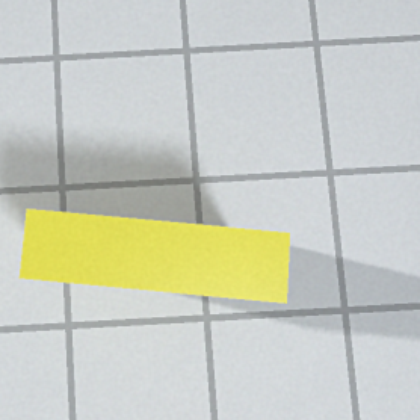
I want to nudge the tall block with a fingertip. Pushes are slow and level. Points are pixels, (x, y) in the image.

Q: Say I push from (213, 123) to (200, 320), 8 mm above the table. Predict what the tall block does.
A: It slides, and turns clockwise by about 50° (seen from above).
